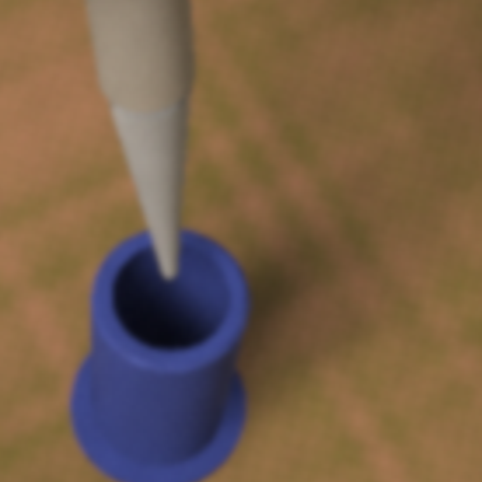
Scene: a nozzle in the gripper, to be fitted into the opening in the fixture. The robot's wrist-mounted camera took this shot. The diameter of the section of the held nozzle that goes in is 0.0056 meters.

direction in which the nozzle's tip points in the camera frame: [0.11, 0.38, 0.92]

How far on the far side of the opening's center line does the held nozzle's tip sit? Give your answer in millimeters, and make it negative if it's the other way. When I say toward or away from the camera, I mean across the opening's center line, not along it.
1.4

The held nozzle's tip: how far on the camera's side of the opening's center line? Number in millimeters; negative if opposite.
-1.4
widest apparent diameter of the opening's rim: 119 px
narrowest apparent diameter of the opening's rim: 109 px
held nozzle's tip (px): (170, 271)

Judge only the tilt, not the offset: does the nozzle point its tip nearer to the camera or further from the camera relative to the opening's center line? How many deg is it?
nearer, 5°
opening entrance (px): (170, 296)
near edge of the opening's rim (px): (164, 351)
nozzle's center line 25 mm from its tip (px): (145, 57)
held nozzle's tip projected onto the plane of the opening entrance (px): (169, 279)
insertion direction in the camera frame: [0.00, 0.29, 0.96]
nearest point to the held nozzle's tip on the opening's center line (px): (171, 288)

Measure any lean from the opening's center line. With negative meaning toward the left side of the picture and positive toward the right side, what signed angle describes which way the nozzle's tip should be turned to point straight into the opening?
-7°

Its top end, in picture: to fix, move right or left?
right
